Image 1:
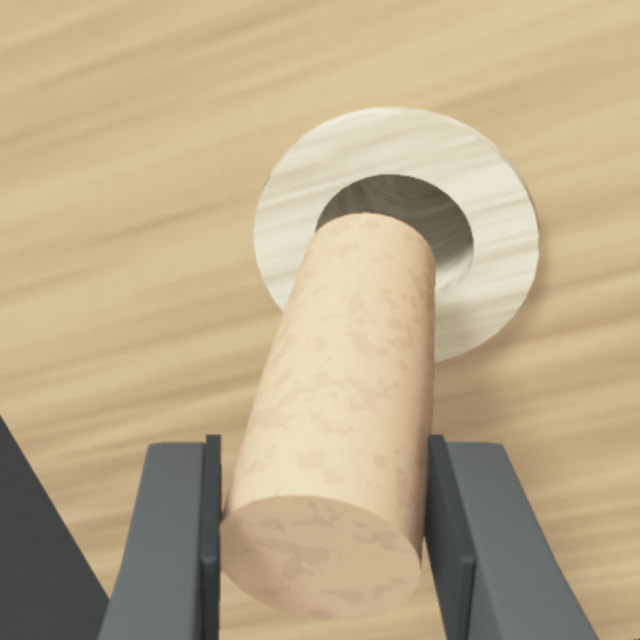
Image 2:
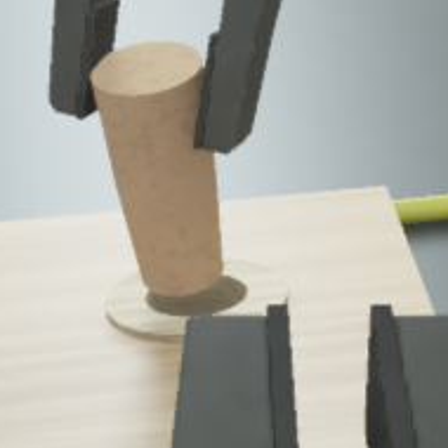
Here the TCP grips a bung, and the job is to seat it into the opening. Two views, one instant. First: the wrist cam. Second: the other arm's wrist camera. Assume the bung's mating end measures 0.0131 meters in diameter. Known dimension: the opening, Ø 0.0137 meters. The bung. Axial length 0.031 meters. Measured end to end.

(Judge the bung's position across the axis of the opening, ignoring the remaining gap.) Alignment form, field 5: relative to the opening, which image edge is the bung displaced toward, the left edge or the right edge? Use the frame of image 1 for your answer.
Left edge
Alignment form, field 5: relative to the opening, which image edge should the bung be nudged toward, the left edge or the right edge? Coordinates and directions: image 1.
Right edge
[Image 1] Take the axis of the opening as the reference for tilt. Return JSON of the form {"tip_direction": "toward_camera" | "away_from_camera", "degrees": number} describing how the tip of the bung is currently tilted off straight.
{"tip_direction": "toward_camera", "degrees": 11}
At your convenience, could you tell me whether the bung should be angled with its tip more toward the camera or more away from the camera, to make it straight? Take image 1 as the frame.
Away
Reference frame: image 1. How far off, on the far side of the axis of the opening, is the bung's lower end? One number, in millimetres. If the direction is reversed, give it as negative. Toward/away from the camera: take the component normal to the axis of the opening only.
0
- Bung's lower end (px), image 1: (369, 265)
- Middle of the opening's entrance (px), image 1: (393, 247)
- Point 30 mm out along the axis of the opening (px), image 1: (345, 462)
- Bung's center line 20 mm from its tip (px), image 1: (337, 442)
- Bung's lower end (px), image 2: (182, 272)
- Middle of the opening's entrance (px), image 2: (196, 294)
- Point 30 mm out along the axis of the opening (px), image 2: (175, 78)
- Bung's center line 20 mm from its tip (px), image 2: (159, 142)
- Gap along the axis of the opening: 3 mm
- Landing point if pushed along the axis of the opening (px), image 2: (184, 294)
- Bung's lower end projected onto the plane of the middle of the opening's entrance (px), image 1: (374, 247)
